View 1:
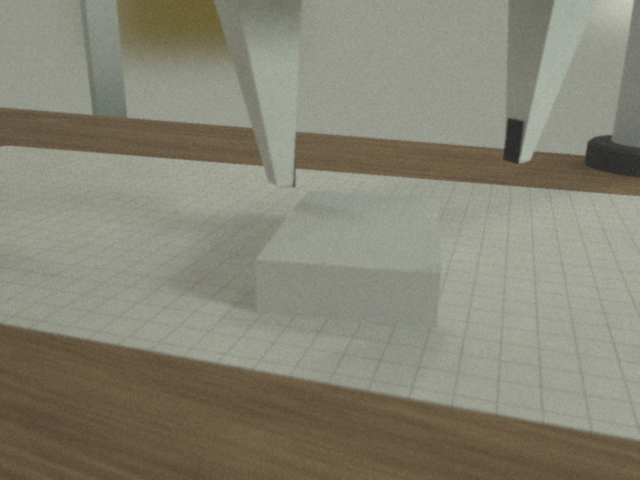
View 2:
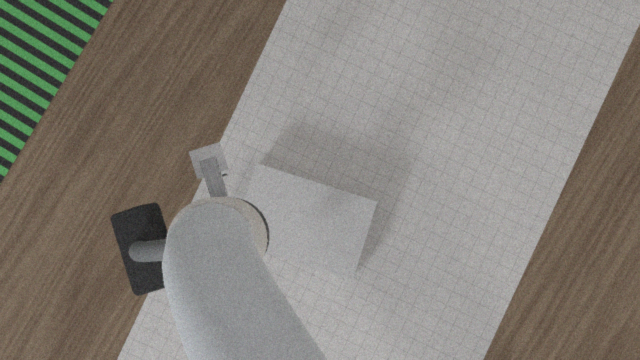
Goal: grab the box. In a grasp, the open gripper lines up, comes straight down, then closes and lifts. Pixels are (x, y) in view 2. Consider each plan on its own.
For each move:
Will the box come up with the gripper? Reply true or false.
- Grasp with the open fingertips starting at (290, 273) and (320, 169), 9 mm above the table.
true
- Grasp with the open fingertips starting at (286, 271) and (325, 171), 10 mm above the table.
true
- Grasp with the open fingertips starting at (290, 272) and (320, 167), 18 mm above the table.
true
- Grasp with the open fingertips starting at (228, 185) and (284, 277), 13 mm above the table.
false
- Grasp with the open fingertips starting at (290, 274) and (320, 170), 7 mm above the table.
true
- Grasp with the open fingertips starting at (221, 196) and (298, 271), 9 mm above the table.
false
